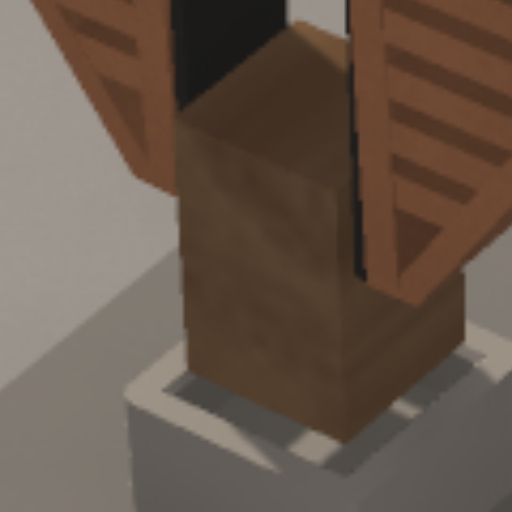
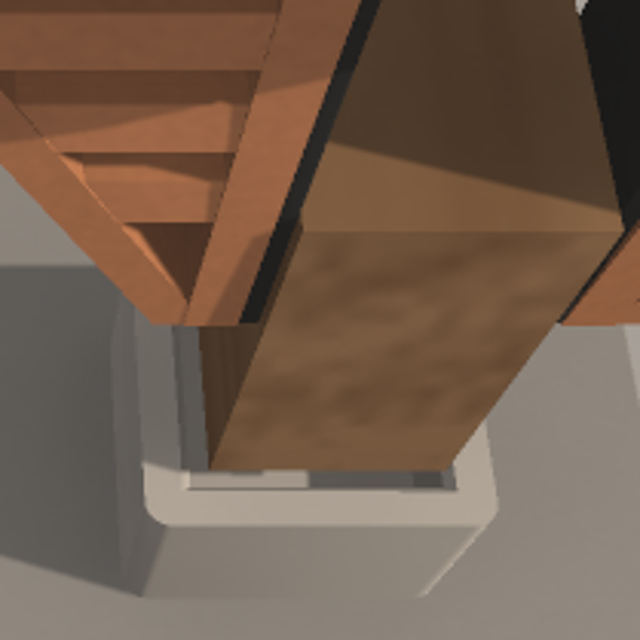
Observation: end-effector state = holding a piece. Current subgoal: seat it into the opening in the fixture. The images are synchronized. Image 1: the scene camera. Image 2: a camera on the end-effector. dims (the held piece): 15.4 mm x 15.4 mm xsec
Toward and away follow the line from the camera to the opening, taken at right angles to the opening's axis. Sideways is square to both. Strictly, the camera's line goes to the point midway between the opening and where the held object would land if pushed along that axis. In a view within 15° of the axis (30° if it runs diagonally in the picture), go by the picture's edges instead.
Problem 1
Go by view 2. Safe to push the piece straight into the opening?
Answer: Yes. It's lined up and straight, so push it straight in.
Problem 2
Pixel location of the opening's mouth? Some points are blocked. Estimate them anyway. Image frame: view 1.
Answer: (324, 373)
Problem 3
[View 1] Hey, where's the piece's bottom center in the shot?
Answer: (326, 356)
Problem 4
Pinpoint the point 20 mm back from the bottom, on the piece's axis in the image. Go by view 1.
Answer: (318, 148)
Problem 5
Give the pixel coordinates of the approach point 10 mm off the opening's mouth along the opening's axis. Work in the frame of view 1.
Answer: (320, 271)
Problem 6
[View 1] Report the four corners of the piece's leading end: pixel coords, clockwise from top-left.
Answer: (187, 370), (308, 269), (465, 341), (345, 445)
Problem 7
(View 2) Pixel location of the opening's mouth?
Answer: (307, 372)
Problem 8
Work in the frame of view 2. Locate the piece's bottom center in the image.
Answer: (316, 369)
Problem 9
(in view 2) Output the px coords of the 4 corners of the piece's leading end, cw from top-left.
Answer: (193, 273), (417, 273), (445, 471), (208, 471)
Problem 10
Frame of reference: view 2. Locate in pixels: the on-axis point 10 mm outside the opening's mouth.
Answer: (350, 283)
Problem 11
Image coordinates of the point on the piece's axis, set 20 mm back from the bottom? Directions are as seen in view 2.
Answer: (415, 161)
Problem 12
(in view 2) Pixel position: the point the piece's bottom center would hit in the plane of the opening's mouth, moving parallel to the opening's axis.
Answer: (311, 379)
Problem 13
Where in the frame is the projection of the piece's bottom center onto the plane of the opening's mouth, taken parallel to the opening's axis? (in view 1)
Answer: (327, 368)
